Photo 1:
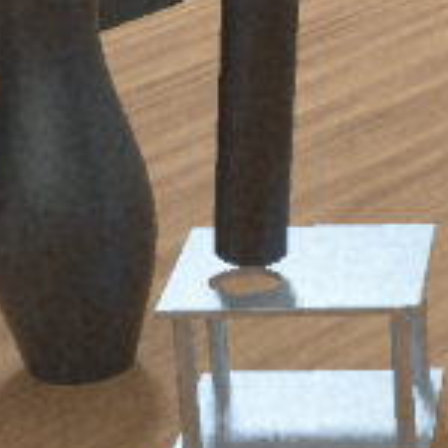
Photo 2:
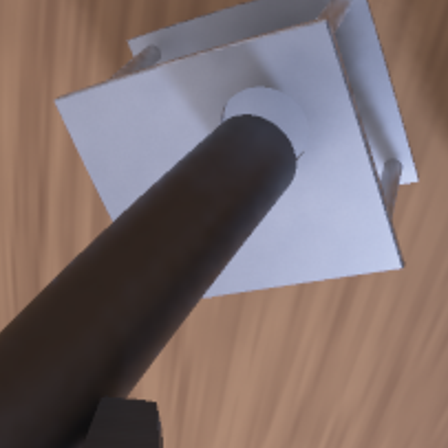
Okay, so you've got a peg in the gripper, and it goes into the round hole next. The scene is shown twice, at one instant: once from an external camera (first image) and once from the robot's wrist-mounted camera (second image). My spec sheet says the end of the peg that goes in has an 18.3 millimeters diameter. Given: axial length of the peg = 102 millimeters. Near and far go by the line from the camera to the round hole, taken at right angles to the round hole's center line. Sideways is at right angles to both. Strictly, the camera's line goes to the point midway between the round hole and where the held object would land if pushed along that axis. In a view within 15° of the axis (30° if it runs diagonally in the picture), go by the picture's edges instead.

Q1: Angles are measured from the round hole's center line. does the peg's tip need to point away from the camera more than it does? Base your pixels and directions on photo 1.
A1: no

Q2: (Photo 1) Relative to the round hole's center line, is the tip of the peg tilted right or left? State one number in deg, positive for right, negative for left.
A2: -6

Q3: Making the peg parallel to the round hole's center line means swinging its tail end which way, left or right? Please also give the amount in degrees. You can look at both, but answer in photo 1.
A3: left, 6°

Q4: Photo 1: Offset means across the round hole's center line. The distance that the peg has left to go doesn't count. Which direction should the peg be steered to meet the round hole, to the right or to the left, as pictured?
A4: It should be steered to the left.

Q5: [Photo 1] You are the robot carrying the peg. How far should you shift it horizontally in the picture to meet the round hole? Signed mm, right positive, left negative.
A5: -1.8 mm

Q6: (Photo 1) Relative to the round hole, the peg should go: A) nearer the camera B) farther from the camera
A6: A

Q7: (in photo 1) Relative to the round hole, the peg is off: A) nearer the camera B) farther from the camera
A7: B
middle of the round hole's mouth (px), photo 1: [245, 280]
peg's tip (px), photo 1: [250, 253]
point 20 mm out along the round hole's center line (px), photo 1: [239, 203]
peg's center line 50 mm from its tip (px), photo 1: [257, 62]
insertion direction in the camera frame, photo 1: [0.04, 0.94, 0.33]
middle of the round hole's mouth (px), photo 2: [264, 129]
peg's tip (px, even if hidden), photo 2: [254, 155]
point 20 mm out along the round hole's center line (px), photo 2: [235, 175]
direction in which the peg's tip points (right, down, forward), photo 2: [0.29, -0.56, 0.78]
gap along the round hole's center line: 6.0 mm
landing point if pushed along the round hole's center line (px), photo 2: [262, 142]
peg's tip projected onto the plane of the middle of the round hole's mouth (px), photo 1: [251, 276]

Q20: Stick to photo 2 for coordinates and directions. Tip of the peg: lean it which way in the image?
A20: Left

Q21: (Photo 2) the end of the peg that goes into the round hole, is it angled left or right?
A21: right
